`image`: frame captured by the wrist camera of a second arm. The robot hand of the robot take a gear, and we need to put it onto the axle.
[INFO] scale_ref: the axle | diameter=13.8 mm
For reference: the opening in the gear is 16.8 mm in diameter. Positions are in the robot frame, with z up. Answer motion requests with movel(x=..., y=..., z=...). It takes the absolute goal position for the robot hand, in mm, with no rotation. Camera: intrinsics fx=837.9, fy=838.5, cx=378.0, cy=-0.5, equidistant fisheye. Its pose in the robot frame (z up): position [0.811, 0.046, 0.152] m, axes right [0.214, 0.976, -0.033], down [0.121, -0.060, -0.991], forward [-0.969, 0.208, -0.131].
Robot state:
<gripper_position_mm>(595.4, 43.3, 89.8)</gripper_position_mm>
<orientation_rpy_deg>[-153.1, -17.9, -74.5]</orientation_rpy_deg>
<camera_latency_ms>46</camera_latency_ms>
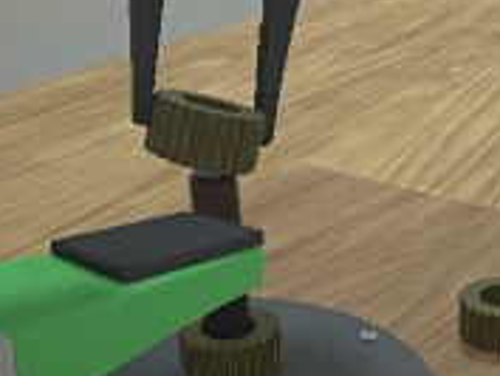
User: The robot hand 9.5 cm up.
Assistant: movel(x=595.4, y=43.3, z=184.8)
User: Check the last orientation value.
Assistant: [-153.1, -17.9, -74.5]
